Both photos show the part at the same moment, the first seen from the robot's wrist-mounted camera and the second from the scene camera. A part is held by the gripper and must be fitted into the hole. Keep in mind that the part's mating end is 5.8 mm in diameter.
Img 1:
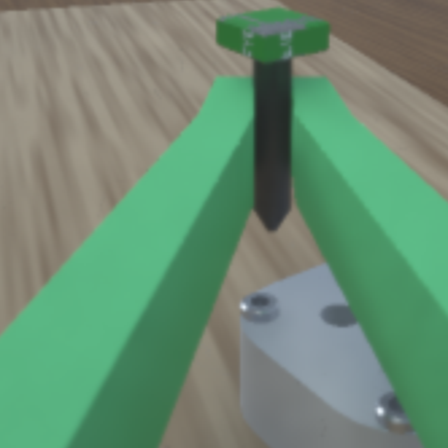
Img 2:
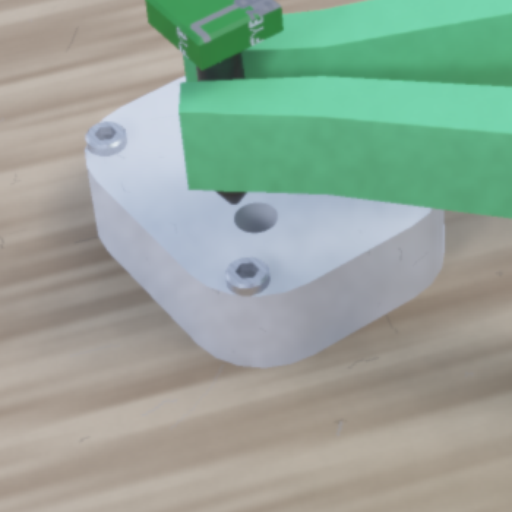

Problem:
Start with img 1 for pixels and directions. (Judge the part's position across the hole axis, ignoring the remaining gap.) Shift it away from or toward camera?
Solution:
Toward
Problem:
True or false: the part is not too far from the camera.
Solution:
False
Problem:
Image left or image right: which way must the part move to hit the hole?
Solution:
Image right
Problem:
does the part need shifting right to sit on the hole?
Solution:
yes
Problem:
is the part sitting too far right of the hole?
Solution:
no
